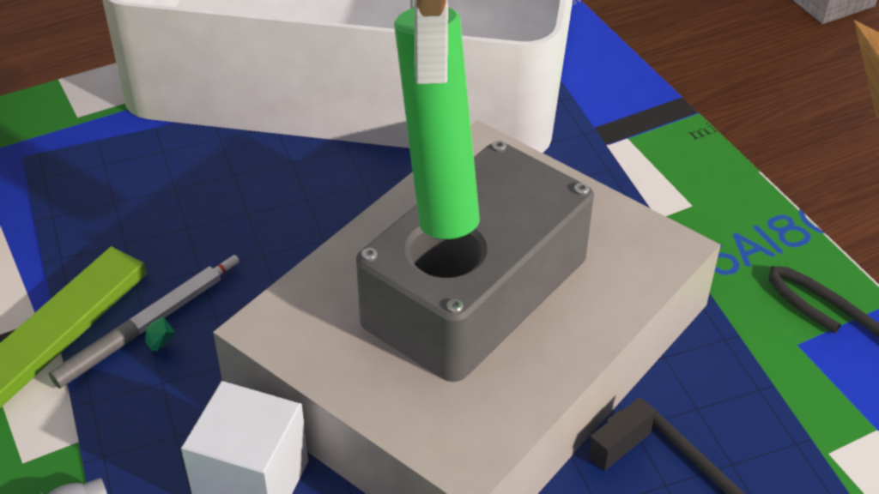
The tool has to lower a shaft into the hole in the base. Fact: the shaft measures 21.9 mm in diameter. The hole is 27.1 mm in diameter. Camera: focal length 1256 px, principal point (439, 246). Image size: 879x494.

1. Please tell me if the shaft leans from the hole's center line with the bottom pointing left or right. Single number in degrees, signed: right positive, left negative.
+6

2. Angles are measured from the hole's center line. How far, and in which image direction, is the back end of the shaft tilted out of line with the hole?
6° to the left

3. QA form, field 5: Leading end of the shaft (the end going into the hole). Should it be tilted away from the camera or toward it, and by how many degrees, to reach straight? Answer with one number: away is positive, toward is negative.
11°

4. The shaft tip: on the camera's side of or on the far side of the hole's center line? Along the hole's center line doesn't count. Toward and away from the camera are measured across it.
camera's side

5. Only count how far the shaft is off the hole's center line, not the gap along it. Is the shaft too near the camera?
Yes
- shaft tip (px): (449, 224)
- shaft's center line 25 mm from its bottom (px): (443, 165)
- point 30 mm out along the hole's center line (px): (446, 189)
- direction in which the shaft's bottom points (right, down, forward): [0.10, 0.82, 0.56]
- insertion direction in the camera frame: [-0.01, 0.70, 0.71]
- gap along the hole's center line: 0.0181 m
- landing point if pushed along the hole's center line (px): (449, 258)
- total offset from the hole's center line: 0.0057 m
